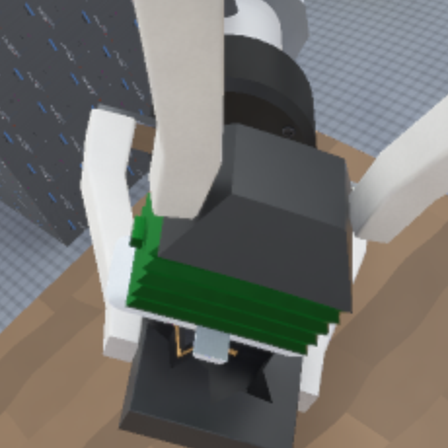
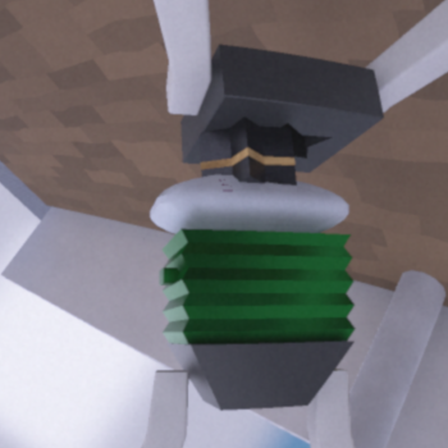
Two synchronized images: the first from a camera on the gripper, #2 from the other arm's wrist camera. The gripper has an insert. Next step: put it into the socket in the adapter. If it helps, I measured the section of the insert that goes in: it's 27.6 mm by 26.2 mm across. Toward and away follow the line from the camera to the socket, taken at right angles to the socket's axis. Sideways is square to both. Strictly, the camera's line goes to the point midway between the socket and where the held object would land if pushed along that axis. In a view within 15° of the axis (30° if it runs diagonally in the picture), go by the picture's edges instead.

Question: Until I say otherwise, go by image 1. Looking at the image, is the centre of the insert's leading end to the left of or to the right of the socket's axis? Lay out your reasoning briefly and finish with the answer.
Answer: Leading end at (189, 332), socket at (234, 361)
Gap along the axis ≈ 0.3 mm
Pushed straight in, it lands at (189, 333)
Its miss has a component of 53.4 px to the left
Scale that way ≈ 3.39 px/mm
Offset = 53.4 / 3.39 = 15.8 mm
=> Left

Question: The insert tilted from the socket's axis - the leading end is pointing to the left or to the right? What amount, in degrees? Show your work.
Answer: Leading end at (189, 332)
50 mm back along its center line: (246, 245)
If it were straight, that would be at (244, 242)
The difference has a component of 2.8 px to the right
At about 4.22 px/mm, that's 2.8 / 4.22 = 0.7 mm
Its back end leans asin(0.7 / 50) = 1° that way, so its leading end points to the left
=> 1 degree left

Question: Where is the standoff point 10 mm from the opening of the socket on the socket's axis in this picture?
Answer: (245, 347)

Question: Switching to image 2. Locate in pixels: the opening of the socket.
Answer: (282, 144)

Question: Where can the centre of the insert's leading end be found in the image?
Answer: (244, 134)

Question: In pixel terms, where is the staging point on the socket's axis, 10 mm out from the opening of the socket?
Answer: (285, 173)

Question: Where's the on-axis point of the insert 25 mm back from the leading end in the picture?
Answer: (251, 214)

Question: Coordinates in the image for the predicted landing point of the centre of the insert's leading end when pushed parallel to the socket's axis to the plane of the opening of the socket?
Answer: (244, 133)
